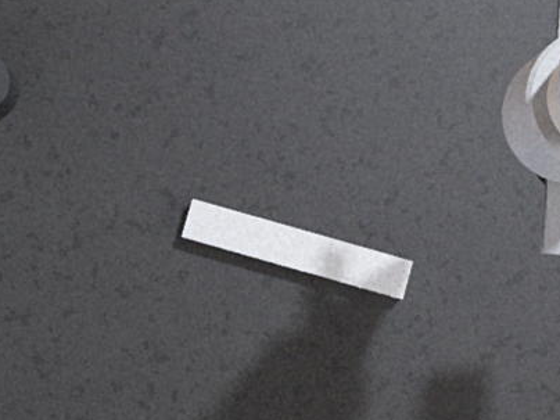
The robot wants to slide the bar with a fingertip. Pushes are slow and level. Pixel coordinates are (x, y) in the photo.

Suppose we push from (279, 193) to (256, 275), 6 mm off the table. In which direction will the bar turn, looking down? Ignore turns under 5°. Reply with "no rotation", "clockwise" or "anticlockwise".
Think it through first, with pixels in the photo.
In the photo, it goes mostly down.
The center of mass is at (296, 249).
The push's line passes left of the center of mass.
Pushing down, left of the center of mass, turns it counterclockwise.
Answer: anticlockwise
